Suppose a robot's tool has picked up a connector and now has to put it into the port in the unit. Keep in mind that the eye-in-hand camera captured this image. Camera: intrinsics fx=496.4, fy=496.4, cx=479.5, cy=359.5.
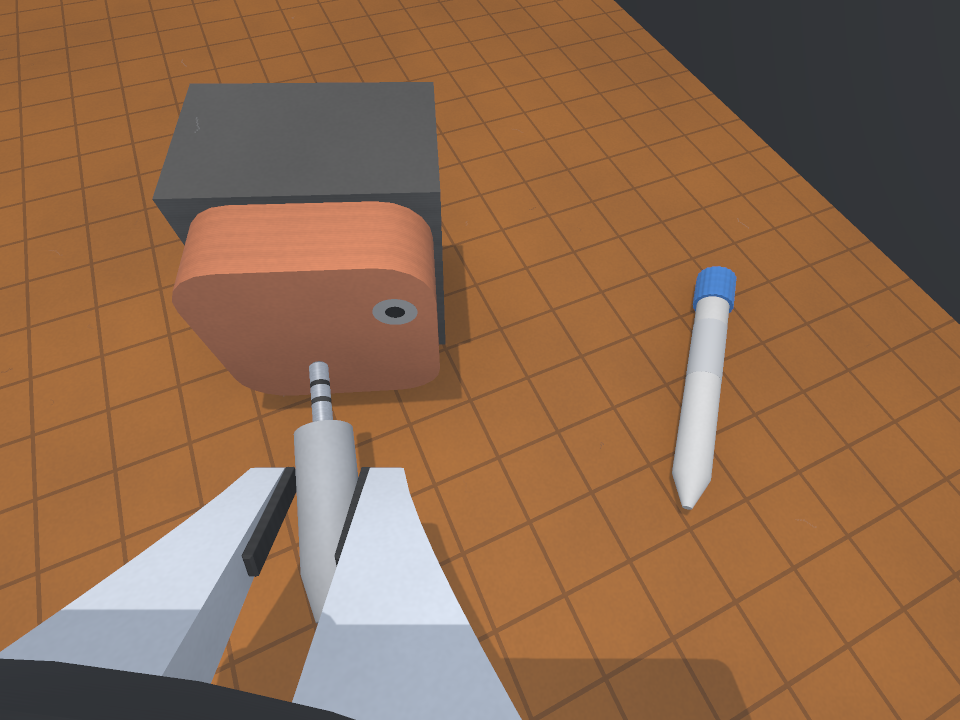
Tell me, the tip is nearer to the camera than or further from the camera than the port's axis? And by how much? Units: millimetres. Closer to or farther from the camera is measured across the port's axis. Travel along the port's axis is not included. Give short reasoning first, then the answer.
Tip at (318,364), port at (395,312)
Gap along the axis ≈ 7.7 mm
Pushed straight in, it lands at (321,330)
Its miss has a component of 22.4 px further from the camera
Scale that way ≈ 2.82 px/mm
Offset = 22.4 / 2.82 = 7.9 mm
So: further, 7.9 mm
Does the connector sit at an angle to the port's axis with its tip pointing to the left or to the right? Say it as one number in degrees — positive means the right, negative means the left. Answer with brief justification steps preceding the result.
Tip at (318,364)
30 mm back along its center line: (331,522)
If it were straight, that would be at (304,526)
The difference has a component of 26.4 px to the right
At about 6.46 px/mm, that's 26.4 / 6.46 = 4.1 mm
Its rear end leans asin(4.1 / 30) = 8° that way, so its tip points to the left
So: -8
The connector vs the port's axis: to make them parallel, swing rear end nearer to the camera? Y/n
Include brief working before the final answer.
If it were straight, the connector would be seen about 62° from end-on
It's seen about 59° from end-on
Its rear end leans 62 - 59 = 3° nearer to the camera, so its tip points further from the camera
So: no
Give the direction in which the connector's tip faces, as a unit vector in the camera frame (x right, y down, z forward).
[-0.22, -0.85, 0.47]
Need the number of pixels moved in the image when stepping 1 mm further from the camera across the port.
3.0
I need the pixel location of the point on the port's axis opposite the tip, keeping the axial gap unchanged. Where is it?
(395,346)
